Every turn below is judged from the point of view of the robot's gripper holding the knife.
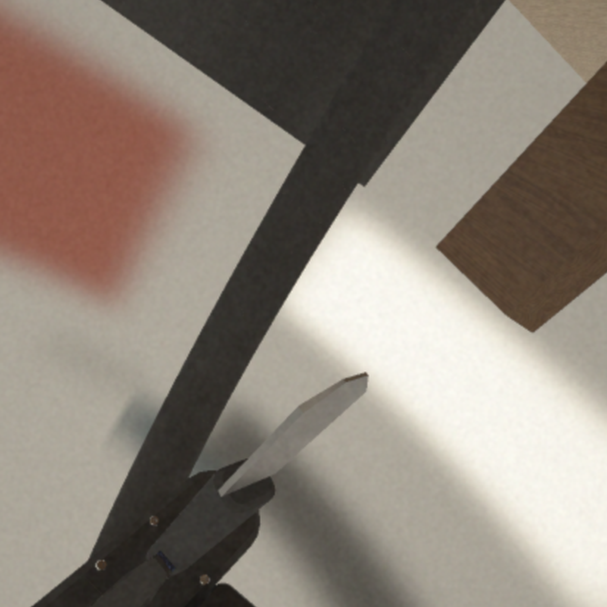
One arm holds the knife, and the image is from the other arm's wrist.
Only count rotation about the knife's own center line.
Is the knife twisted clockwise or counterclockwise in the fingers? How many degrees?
counterclockwise, 16°
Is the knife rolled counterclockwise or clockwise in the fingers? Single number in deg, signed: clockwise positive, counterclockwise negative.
-16
